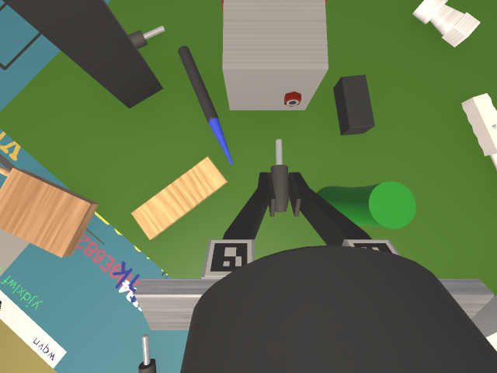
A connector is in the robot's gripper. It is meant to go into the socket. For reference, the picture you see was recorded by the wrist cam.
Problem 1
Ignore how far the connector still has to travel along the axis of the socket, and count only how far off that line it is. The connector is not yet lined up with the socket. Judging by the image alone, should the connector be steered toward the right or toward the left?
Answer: Toward the right
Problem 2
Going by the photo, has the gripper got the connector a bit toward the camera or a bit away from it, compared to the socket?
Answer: A bit away from the camera, 2.9 mm.
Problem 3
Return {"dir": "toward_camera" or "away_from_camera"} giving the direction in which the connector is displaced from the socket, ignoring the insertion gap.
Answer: {"dir": "away_from_camera"}
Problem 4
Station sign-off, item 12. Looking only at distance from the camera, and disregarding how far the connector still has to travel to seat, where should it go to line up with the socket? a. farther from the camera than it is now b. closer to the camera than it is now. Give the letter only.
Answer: b
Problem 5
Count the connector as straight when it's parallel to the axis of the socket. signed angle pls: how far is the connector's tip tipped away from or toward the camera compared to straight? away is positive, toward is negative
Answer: +5°
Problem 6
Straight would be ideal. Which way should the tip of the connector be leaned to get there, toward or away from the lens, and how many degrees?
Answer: Toward the lens, 5°
